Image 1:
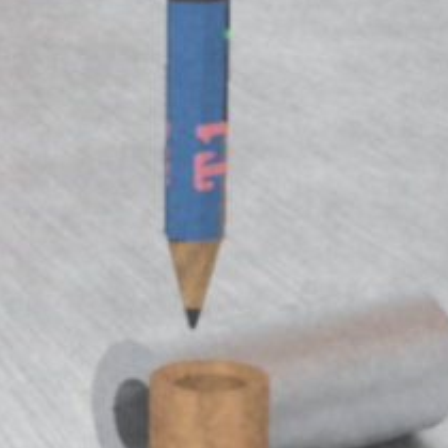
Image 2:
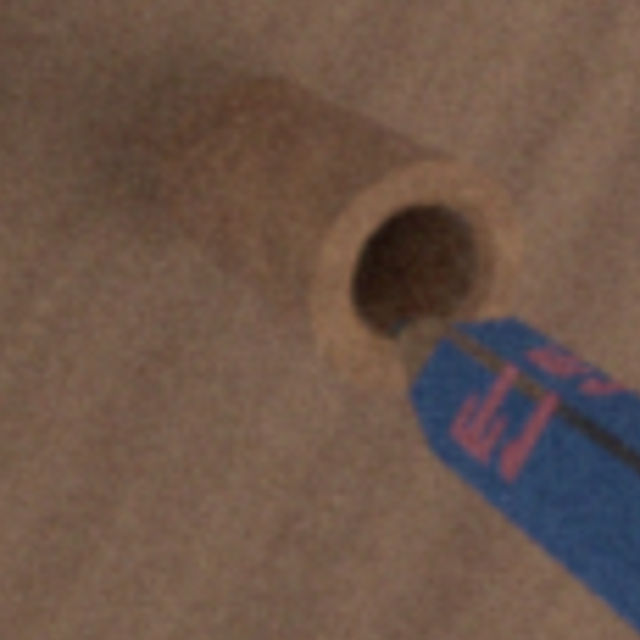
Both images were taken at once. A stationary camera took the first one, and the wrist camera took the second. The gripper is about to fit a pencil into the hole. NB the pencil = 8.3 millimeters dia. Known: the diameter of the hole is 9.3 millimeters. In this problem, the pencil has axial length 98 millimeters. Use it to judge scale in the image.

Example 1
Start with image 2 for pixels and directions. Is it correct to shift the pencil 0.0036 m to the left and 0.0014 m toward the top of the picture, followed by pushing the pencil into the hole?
No. That move goes the wrong way. Move the pencil 0.0036 m to the right and 0.0014 m toward the top of the picture. Then guide it straight in.
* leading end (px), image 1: [192, 328]
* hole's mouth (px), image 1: [209, 377]
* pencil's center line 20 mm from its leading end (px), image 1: [195, 174]
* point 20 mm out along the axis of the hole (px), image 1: [213, 224]
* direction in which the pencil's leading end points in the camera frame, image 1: [0.00, 0.94, 0.34]
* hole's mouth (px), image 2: [421, 274]
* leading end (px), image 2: [398, 327]
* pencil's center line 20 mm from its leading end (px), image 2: [529, 424]
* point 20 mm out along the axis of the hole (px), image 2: [546, 354]
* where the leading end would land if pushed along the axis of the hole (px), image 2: [369, 305]
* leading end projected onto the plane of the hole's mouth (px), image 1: [191, 369]
